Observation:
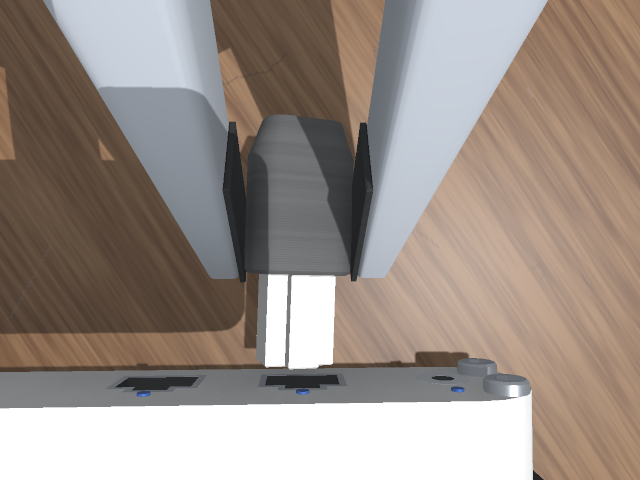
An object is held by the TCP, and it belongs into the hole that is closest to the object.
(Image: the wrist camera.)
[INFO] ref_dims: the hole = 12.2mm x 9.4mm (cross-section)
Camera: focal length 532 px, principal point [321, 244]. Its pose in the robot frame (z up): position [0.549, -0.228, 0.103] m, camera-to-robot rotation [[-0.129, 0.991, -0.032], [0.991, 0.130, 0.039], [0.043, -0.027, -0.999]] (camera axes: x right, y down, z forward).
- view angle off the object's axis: 79°
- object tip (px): [293, 362]
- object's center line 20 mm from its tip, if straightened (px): [293, 244]
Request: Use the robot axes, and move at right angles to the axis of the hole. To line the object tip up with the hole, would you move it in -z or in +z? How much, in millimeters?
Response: 0 mm
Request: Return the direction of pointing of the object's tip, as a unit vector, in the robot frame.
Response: [1.00, 0.10, 0.00]
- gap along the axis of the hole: 3 mm
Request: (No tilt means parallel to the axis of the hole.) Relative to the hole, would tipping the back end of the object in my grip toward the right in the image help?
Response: No
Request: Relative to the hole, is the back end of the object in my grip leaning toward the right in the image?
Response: Yes
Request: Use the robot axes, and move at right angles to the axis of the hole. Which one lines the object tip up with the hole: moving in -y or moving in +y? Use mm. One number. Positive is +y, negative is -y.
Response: 1
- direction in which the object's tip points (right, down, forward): [-0.03, 1.00, -0.03]
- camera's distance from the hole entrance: 9.3 cm
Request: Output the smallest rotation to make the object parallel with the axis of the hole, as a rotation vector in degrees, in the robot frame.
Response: [0, 0, 2]
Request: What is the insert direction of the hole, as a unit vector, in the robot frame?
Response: [0.99, 0.13, 0.00]
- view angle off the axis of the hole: 77°
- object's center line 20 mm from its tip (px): [297, 244]
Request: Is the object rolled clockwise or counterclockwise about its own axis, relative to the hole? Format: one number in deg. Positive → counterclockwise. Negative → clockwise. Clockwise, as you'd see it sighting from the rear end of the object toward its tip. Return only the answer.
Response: 17
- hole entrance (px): [302, 380]
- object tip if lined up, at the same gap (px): [302, 362]
